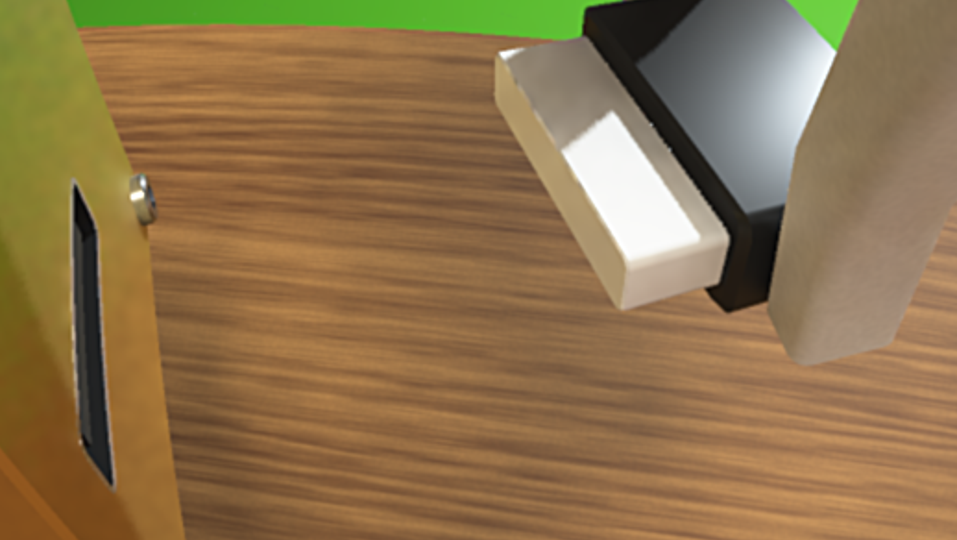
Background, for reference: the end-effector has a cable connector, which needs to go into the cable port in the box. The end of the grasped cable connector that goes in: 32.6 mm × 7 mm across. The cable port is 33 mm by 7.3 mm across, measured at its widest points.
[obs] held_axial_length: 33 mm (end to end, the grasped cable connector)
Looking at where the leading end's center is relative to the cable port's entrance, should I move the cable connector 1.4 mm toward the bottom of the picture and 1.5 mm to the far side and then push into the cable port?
No. That move goes the wrong way. Swing the cable connector's tail end 6° to the near side, pivoting on its leading end. Move the cable connector 1.4 mm toward the bottom of the picture and 1.5 mm to the near side. Then slide it straight in.

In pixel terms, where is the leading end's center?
(552, 171)

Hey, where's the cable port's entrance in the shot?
(88, 322)

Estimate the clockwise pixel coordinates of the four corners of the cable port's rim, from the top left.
(73, 178), (96, 228), (114, 491), (81, 446)

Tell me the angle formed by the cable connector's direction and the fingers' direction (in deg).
96

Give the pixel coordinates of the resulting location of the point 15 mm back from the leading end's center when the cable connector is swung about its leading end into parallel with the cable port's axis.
(698, 139)

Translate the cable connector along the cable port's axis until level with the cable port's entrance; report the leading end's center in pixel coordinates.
(87, 306)
